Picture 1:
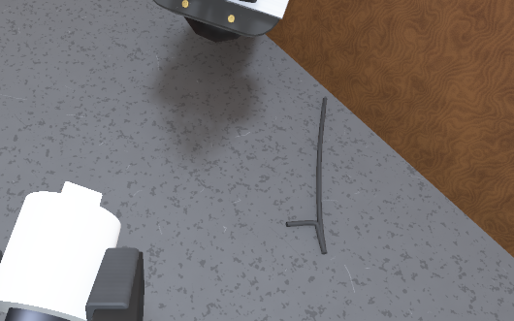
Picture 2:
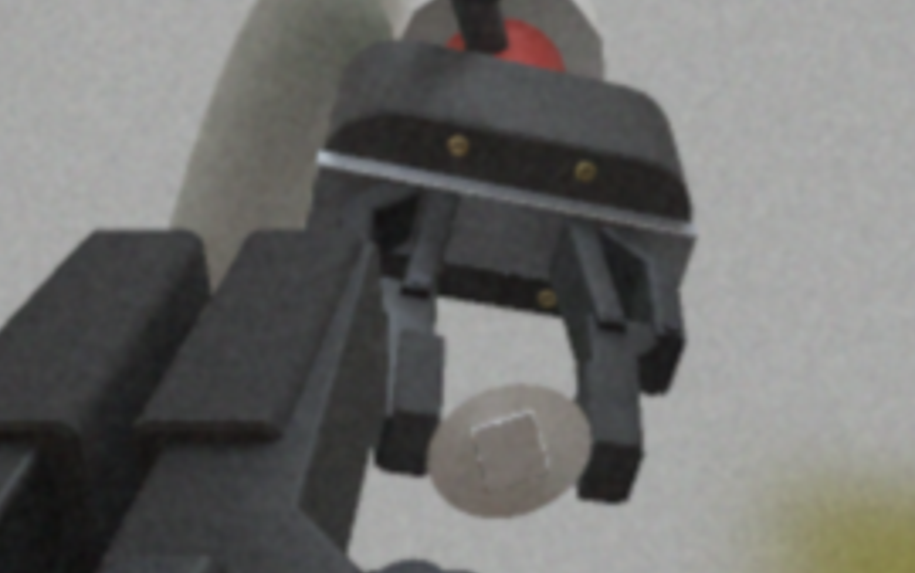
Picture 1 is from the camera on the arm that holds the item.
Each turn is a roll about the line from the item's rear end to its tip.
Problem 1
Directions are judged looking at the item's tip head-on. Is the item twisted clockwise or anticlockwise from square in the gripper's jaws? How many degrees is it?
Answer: anticlockwise, 25.6 deg
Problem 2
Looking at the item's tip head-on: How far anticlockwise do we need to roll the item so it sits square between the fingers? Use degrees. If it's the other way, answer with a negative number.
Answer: -25.6
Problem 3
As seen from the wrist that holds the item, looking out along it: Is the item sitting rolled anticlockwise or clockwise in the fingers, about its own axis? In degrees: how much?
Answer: clockwise, 25.6 deg
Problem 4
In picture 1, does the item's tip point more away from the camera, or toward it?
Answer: away
